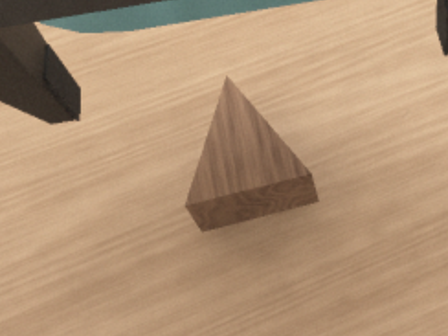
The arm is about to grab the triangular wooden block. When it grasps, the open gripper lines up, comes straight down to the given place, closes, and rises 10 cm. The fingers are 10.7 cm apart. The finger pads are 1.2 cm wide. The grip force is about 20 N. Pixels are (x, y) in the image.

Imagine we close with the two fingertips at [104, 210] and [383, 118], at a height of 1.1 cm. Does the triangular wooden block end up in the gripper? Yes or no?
Yes
